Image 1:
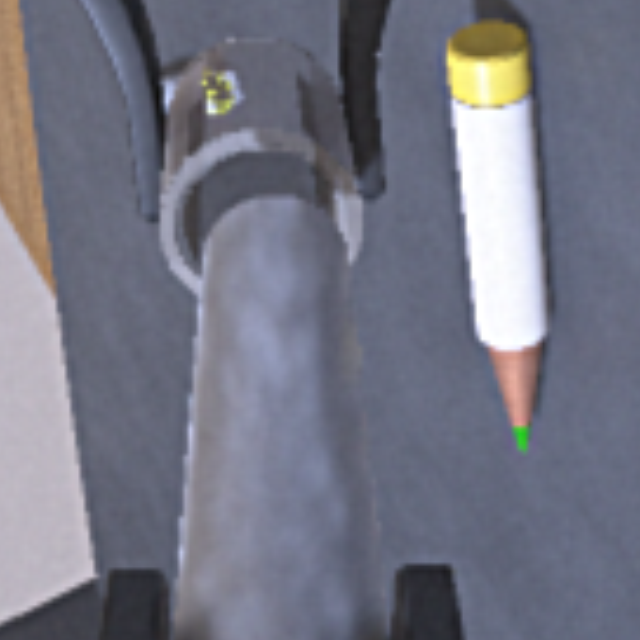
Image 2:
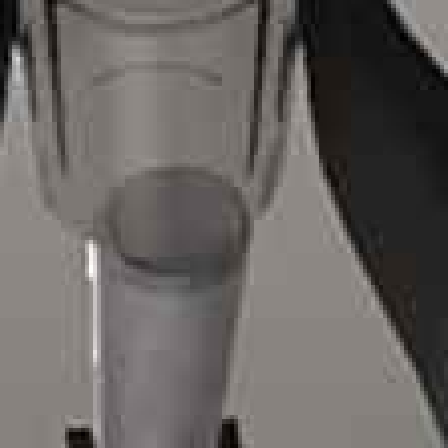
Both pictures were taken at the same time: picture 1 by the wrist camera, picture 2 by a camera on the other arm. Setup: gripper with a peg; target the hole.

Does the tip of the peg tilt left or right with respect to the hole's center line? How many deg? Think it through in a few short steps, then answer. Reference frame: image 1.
Tip at (275, 257)
50 mm back along its center line: (279, 494)
If it were straight, that would be at (292, 493)
The difference has a component of 13.7 px left
At about 10.85 px/mm, that's 13.7 / 10.85 = 1.3 mm
Its tail end leans asin(1.3 / 50) = 1° that way, so its tip points right
=> right, 1°

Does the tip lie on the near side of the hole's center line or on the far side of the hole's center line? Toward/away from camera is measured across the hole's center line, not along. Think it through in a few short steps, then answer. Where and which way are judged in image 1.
Image 1: tip at (275, 257), hole at (261, 225)
Image 2: tip at (171, 220), hole at (157, 149)
Let g be the gap along the axis, d the offset away from image 1's camera, and s the offset to the right in image 1
s ≈ 1.5 mm
In image 1 it looks 3.9 mm out along the axis: 0.42 g + 0.91 d - 0.01 s = 3.9
In image 2 it looks 7.9 mm out along the axis: 0.55 g - 0.83 d - 0.03 s = 7.9
Solving: g = 12.3 mm, d = -1.4 mm
=> near side

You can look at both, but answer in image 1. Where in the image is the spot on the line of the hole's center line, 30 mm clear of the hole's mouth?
(267, 339)

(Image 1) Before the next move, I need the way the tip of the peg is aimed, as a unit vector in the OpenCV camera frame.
[-0.01, -0.34, 0.94]

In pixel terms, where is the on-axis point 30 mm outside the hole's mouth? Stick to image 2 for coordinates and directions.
(157, 284)

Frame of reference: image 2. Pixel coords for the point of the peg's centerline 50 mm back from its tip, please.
(159, 398)

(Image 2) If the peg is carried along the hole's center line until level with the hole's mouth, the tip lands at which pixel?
(172, 159)

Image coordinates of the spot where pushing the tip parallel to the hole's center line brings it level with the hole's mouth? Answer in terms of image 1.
(272, 214)
